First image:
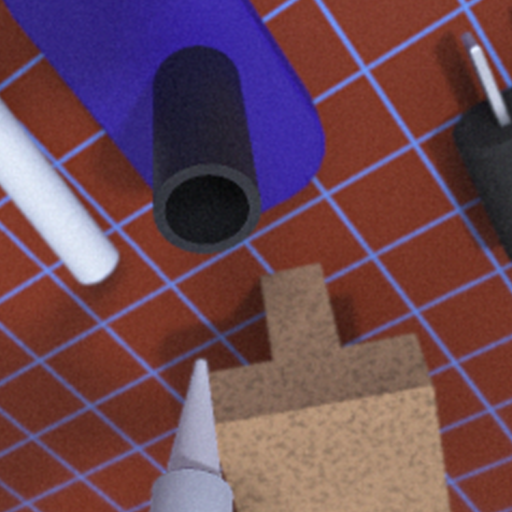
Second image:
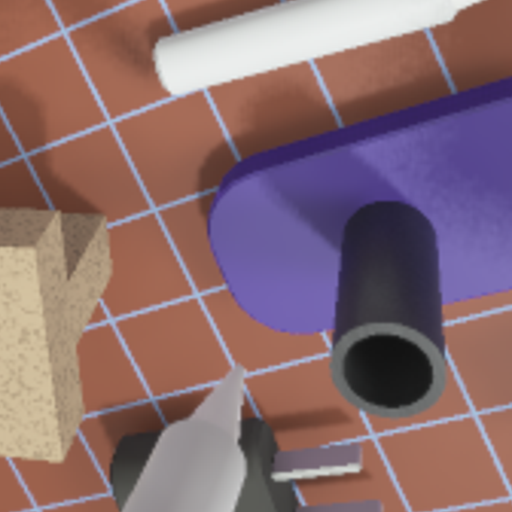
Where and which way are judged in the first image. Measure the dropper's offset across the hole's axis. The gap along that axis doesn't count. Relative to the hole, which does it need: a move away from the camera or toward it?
toward
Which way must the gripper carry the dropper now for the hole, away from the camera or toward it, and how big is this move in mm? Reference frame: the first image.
Toward the camera, 19 mm.
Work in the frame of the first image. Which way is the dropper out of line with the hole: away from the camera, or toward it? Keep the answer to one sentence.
It is out of line away from the camera.
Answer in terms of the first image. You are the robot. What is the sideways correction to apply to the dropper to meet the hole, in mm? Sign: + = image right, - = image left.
+2 mm
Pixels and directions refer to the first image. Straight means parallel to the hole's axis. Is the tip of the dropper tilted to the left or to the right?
The tip is tilted to the right.
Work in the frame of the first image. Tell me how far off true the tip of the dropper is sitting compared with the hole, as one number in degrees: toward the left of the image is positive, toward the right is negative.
-6°
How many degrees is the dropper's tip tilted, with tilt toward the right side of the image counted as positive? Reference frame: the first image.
6°
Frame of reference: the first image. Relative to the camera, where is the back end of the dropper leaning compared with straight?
Away from the camera
